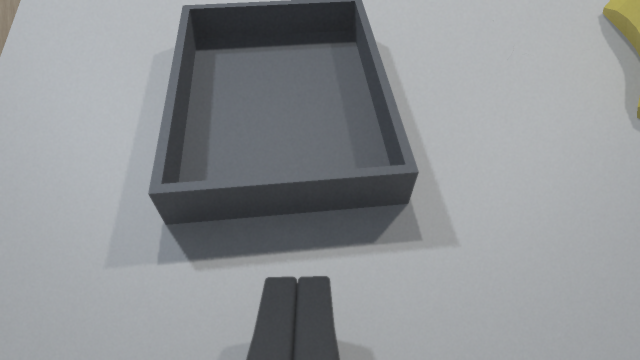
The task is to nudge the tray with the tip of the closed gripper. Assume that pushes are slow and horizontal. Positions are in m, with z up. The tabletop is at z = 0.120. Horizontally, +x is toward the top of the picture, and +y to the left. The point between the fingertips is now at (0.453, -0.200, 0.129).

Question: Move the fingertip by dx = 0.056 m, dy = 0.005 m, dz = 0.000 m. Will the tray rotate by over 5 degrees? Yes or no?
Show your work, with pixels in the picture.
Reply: The push goes from (298, 307) to (289, 170).
In the picture, it goes mostly up.
The center of mass is at (280, 97).
The push's line passes through the center of mass.
Pushing up, through the center of mass, slides it with almost no turn.
Answer: No
